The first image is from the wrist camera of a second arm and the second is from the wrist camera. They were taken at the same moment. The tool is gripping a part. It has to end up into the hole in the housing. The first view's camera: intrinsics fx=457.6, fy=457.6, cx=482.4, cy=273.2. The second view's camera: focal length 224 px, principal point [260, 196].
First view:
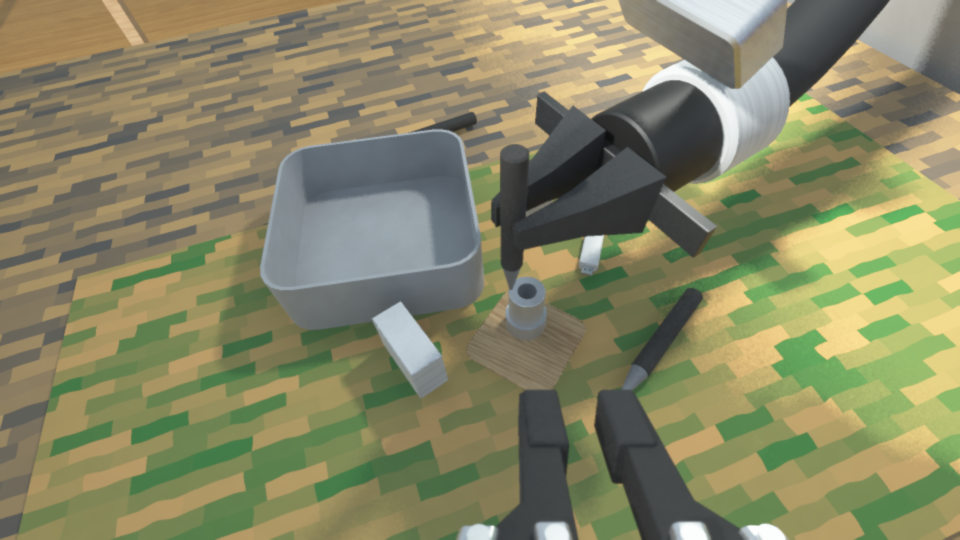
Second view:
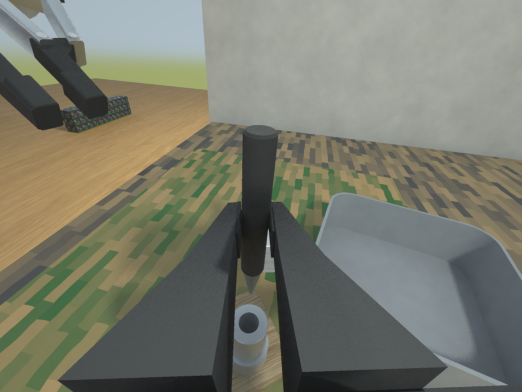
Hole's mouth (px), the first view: [527, 291]
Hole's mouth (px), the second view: [248, 322]
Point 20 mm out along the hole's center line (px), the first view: [528, 271]
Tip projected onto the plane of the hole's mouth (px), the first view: [511, 299]
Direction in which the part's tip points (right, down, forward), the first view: [0.03, 0.61, 0.79]

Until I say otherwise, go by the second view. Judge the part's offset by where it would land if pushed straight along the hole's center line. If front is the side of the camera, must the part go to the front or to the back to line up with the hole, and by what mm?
To the front, 11.6 mm.

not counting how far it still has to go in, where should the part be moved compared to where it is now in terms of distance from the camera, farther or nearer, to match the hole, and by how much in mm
nearer, 11.6 mm
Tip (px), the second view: [250, 292]
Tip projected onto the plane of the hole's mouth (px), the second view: [250, 303]
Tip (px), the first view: [510, 288]
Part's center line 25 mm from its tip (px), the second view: [252, 265]
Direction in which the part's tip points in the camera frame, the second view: [-0.06, 0.81, 0.58]
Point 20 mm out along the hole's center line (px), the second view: [249, 303]

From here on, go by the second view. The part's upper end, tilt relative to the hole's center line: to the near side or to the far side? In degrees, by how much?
Near side, 1°
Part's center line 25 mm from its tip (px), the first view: [511, 261]
